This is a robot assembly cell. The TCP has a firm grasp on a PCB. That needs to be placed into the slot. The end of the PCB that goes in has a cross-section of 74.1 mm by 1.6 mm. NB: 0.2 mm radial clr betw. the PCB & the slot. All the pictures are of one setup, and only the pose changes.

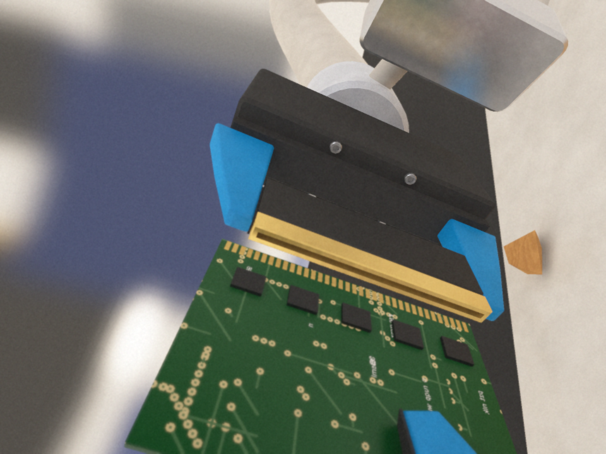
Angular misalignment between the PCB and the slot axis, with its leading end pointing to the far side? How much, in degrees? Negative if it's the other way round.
1
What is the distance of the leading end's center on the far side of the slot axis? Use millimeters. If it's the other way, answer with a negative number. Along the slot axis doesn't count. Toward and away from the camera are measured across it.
-4.0
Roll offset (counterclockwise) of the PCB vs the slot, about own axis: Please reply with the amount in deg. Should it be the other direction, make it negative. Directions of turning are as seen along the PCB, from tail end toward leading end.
3
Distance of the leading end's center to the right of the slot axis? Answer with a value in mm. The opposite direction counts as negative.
-7.8
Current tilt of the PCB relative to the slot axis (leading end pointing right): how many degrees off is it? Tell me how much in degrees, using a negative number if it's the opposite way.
2
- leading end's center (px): (349, 284)
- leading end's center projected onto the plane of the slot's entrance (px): (348, 270)
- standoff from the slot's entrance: 6.0 mm

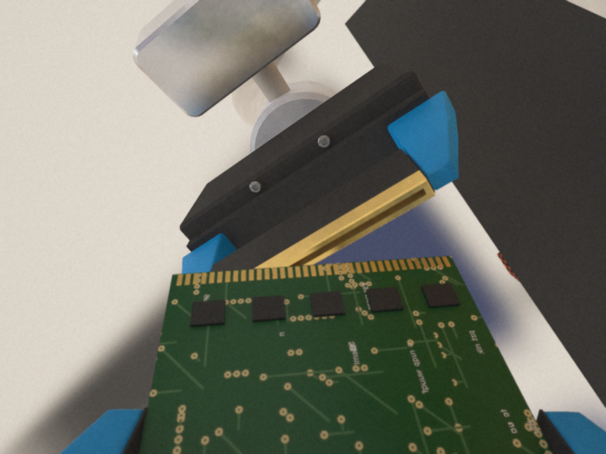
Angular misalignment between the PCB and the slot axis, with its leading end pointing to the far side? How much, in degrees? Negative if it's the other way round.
-17
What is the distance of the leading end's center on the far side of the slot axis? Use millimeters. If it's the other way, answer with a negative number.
-1.6
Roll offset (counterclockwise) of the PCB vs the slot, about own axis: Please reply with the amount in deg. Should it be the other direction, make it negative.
-34
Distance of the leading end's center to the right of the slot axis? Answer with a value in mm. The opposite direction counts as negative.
3.1
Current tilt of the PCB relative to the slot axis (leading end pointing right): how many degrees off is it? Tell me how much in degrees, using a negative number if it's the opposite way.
-6
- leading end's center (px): (315, 266)
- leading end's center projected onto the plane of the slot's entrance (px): (315, 255)
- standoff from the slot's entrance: 5.2 mm

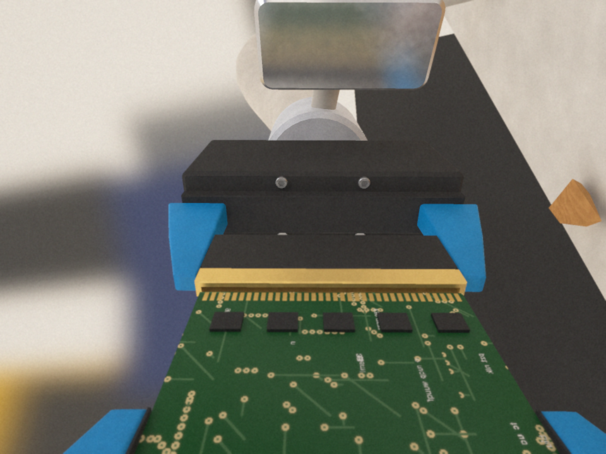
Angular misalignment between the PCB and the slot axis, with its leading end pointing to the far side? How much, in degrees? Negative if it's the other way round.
0
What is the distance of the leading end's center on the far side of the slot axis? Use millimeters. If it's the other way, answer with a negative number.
0.0
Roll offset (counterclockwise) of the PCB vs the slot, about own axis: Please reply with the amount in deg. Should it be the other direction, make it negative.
0
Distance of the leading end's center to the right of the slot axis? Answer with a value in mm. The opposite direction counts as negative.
0.0
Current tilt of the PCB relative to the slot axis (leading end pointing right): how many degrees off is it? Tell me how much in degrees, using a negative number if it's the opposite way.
0
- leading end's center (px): (330, 294)
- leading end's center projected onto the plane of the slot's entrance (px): (330, 290)
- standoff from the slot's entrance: 2.0 mm

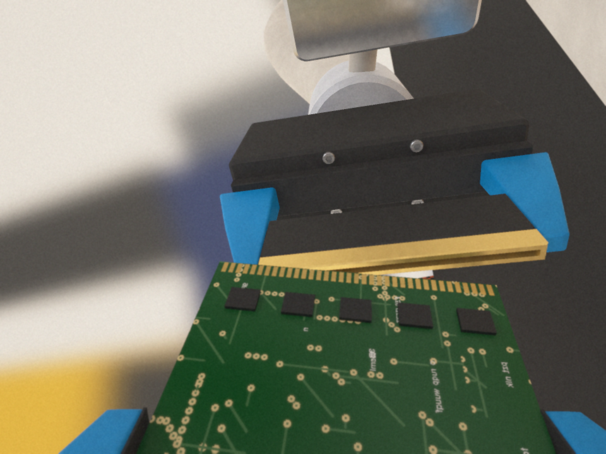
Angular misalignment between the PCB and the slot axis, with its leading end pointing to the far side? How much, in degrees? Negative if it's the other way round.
-6
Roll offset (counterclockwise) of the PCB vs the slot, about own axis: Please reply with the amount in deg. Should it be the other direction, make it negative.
-10
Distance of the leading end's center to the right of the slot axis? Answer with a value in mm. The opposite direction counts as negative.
-11.9
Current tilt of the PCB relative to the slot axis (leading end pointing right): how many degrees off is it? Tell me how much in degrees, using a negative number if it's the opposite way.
6
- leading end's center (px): (352, 274)
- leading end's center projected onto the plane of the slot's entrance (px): (351, 267)
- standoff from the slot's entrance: 3.0 mm

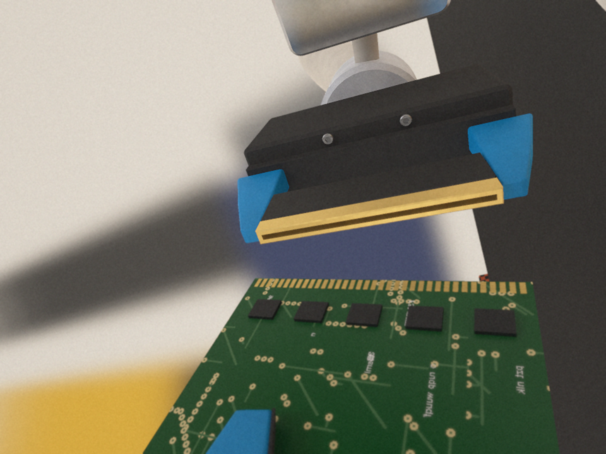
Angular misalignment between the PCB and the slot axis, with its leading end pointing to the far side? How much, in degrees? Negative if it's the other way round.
-5
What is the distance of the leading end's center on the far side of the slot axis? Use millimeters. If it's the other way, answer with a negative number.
5.0
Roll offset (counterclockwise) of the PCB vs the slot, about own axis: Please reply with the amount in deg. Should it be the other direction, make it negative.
0
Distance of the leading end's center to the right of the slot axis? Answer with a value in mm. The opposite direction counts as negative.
0.9
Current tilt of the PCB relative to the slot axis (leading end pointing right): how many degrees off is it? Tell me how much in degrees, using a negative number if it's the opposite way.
11
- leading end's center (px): (372, 281)
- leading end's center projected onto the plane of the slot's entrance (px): (372, 232)
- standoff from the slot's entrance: 25.1 mm

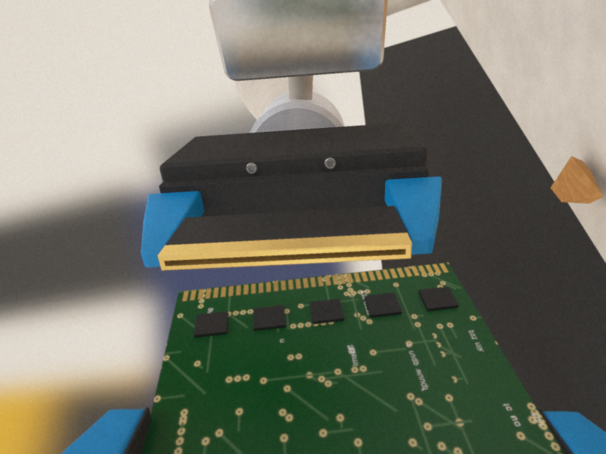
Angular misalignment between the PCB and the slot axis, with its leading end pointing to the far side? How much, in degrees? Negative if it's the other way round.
-9
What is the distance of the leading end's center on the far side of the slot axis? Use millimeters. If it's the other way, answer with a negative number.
-2.0
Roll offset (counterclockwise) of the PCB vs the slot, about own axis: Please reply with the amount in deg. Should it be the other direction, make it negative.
-1
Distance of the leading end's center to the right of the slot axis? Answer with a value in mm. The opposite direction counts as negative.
9.8
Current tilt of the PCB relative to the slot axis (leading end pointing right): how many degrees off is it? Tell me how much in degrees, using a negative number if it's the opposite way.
-8
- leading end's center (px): (315, 278)
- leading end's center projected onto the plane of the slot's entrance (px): (315, 254)
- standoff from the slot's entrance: 12.9 mm

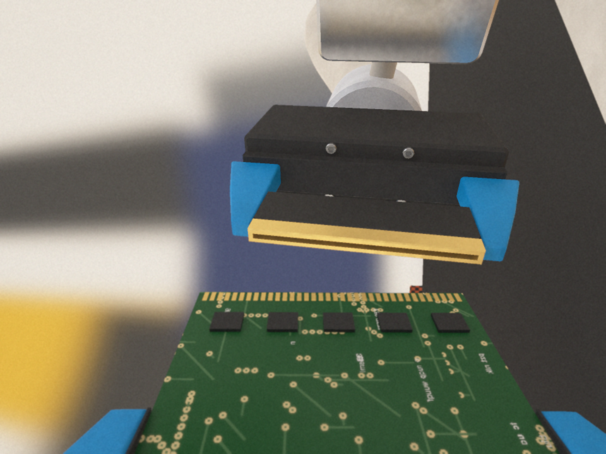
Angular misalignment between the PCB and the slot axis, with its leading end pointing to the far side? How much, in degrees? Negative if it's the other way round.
6
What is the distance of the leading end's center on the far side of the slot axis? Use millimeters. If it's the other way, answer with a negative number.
0.7
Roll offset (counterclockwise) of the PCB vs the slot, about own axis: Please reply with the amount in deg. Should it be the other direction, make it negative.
0
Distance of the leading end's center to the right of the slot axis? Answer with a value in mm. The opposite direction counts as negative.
-7.0
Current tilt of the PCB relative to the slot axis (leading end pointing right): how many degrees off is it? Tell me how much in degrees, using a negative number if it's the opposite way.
-10
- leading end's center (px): (330, 294)
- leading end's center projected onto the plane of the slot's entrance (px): (339, 245)
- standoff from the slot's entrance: 24.5 mm

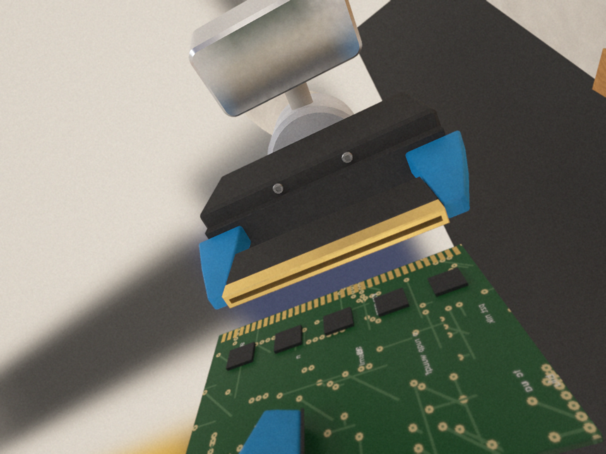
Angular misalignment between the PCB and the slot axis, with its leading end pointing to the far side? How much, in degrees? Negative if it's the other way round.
0
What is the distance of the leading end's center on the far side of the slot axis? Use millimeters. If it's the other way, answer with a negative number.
0.0
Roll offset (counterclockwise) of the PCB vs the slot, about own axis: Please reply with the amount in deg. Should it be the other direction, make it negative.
0
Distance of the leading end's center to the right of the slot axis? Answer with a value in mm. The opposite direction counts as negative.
-0.1
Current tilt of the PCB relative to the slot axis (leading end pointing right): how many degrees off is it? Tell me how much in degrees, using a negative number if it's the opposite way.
0
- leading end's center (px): (332, 294)
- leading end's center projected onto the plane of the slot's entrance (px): (329, 262)
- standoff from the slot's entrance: 17.0 mm
